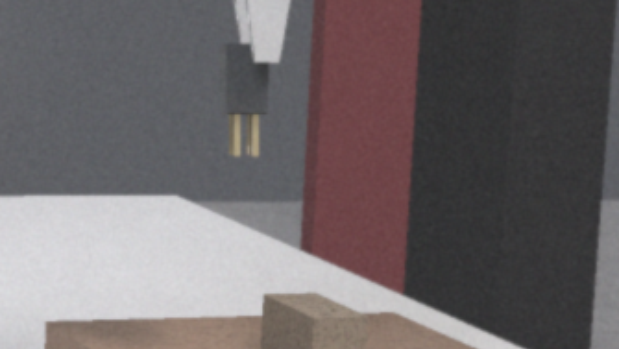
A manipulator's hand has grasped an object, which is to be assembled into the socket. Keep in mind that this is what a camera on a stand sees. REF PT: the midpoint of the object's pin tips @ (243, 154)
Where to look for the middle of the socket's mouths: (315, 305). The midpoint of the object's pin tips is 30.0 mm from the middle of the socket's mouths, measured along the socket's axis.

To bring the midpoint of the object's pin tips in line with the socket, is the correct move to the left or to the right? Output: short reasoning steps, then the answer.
Lower end at (243, 154), socket at (315, 305)
Gap along the axis ≈ 30.0 mm
Pushed straight in, it lands at (235, 306)
Its miss has a component of 79.0 px to the left
Scale that way ≈ 5.09 px/mm
Offset = 79.0 / 5.09 = 15.5 mm
=> Right
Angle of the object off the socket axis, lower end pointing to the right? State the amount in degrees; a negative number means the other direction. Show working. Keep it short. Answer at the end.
Lower end at (243, 154)
20 mm back along its center line: (243, 51)
If it were straight, that would be at (248, 51)
The difference has a component of 5.2 px to the left
At about 5.19 px/mm, that's 5.2 / 5.19 = 1.0 mm
Its tail end leans asin(1.0 / 20) = 3° that way, so its lower end points to the right
=> 3
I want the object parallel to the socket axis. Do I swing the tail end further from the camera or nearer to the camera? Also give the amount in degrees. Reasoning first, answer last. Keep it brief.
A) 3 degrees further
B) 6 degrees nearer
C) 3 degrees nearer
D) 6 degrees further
If it were straight, the object would be seen about 83° from end-on
It's seen about 89° from end-on
Its tail end leans 89 - 83 = 6° further from the camera, so its lower end points nearer to the camera
=> B
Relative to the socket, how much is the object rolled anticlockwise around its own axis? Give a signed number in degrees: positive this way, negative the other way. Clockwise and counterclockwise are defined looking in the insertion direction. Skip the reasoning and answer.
-19
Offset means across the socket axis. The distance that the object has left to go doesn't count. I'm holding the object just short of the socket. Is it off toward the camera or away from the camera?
It's off toward the camera.
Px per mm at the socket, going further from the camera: 0.9
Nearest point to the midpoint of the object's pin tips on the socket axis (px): (323, 154)
